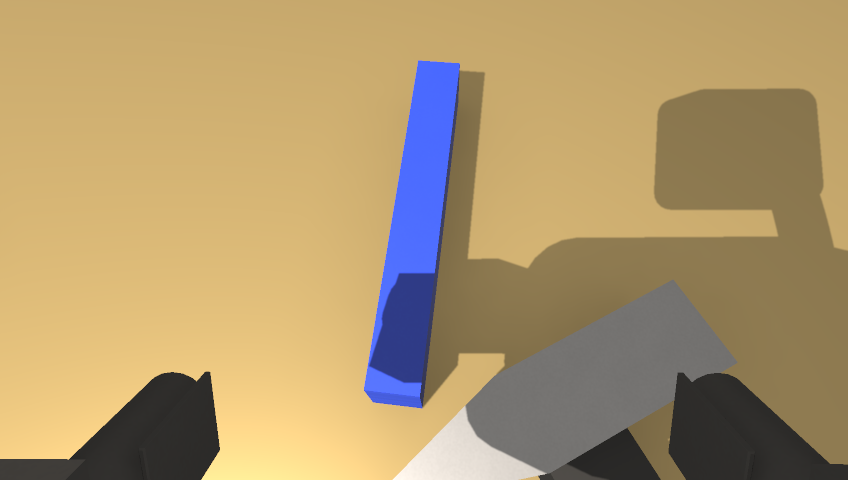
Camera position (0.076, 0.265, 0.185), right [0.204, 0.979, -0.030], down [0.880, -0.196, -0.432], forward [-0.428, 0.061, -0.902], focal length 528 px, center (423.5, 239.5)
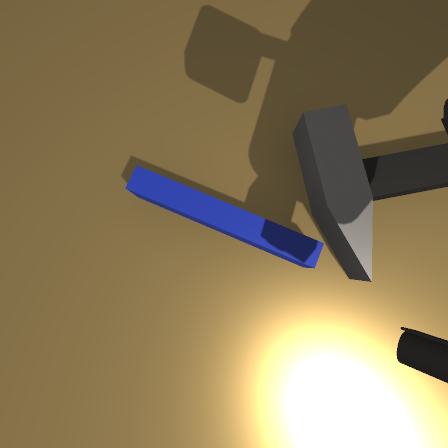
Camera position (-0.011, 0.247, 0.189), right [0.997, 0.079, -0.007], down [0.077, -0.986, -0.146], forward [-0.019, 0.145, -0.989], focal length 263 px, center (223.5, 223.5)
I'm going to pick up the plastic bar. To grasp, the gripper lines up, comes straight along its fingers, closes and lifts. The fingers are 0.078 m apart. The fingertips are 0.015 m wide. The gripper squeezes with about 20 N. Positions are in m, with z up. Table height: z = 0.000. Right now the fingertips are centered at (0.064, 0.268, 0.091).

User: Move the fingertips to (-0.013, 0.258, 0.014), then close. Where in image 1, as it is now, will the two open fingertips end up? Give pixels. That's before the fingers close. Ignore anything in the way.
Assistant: (263, 231) and (477, 229)

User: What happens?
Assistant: It's held firmly, and lifts cleanly.
